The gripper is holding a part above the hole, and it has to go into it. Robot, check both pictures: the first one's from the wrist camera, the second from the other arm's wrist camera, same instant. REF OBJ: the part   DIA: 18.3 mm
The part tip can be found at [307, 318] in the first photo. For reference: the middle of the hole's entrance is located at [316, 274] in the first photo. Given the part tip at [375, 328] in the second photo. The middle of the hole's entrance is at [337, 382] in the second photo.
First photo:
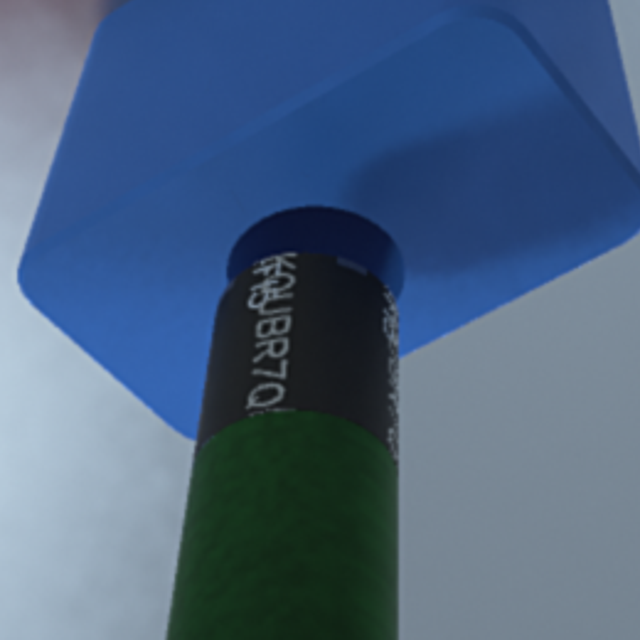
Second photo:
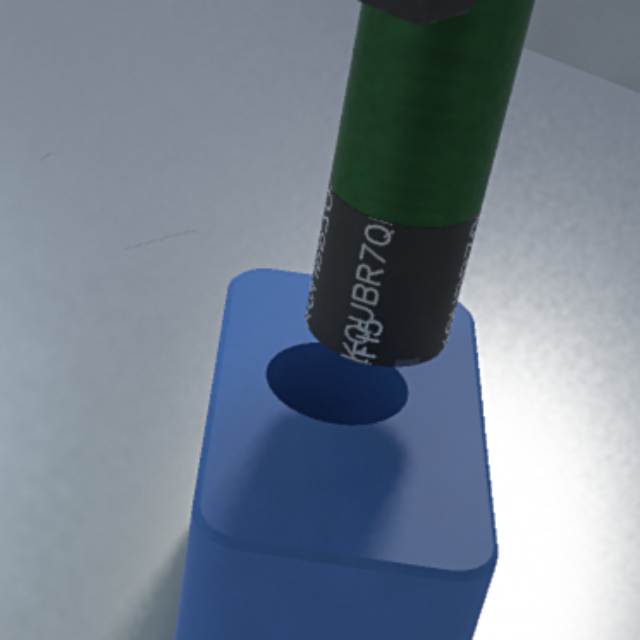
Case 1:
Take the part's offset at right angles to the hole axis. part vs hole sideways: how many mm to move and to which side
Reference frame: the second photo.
3.5 mm, left

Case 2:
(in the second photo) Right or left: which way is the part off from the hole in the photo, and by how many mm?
Right, 3.5 mm

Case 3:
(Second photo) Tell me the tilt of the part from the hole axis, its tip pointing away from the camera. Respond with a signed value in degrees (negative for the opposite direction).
0.0

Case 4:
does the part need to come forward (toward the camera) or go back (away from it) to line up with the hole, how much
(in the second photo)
back, 1.7 mm

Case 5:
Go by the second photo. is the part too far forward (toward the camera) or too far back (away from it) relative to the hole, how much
too far forward, 1.7 mm
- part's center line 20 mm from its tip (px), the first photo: [294, 486]
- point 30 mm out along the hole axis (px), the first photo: [298, 512]
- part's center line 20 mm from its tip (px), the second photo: [406, 186]
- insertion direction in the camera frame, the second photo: [-0.10, 0.78, 0.62]
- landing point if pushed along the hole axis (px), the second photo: [361, 394]
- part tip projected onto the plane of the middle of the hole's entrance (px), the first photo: [313, 247]
